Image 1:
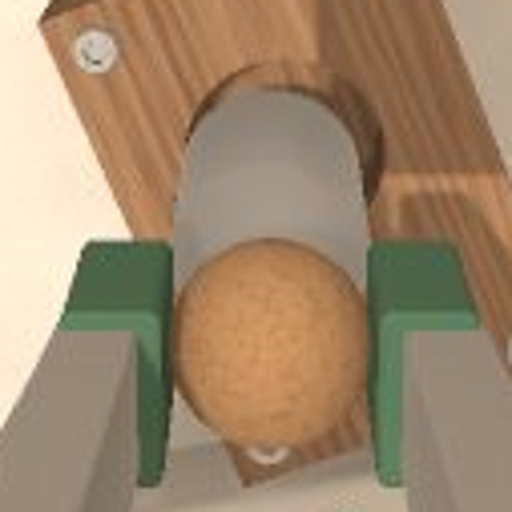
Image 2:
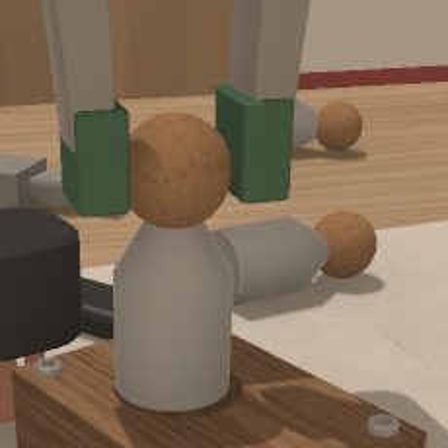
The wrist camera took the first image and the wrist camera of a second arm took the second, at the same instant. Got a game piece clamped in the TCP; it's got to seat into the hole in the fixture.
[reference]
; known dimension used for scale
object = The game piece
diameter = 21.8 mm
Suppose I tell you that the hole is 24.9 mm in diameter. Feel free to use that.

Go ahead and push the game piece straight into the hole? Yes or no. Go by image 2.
No. Move the game piece 1 mm to the right and 2 mm away from the viewer. Then push it straight in.
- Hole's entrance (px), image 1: (285, 155)
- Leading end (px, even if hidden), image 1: (270, 172)
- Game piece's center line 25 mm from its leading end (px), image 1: (270, 265)
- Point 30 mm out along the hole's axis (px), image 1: (287, 258)
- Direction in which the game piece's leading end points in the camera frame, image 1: [0.00, -0.24, 0.97]
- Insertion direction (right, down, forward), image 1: [0.00, -0.22, 0.98]
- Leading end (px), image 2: (171, 385)
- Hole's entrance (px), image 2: (178, 387)
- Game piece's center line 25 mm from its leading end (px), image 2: (173, 261)
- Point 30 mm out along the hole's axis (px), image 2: (179, 237)
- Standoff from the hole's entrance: 1 mm
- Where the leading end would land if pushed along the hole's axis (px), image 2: (171, 392)
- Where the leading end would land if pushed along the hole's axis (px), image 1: (270, 168)
